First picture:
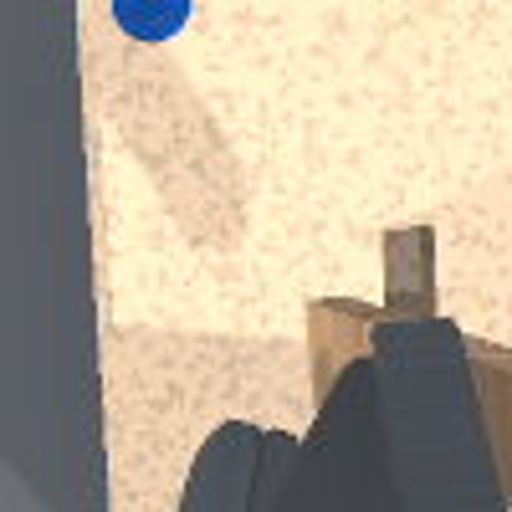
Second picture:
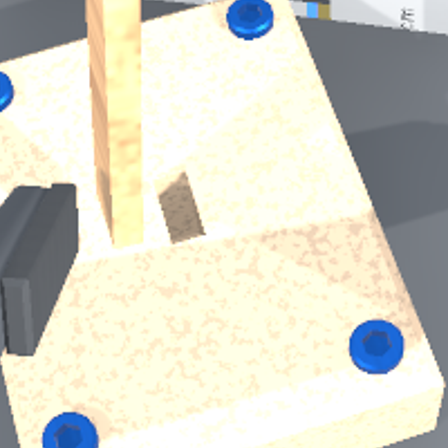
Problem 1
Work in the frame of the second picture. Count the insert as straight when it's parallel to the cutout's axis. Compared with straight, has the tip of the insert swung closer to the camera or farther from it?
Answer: closer
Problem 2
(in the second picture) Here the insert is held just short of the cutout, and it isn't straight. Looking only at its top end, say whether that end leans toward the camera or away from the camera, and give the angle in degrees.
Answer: Away from the camera, 9°
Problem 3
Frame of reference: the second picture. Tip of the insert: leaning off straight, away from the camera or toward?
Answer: Toward
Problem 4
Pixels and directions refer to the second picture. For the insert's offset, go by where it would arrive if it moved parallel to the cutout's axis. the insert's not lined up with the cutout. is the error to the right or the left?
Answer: to the left
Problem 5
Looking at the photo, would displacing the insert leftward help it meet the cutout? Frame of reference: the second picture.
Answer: No
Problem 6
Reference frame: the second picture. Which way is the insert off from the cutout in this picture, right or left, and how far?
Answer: Left, 6 mm
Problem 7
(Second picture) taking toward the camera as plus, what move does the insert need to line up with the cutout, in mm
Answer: -3 mm
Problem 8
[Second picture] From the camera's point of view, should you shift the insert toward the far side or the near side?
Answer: The far side
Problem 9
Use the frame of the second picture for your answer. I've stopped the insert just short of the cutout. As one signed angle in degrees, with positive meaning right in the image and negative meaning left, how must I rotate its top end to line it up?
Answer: -10°
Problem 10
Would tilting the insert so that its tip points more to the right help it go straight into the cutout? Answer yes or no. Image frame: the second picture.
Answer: yes
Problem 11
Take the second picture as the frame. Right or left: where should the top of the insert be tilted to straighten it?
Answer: left
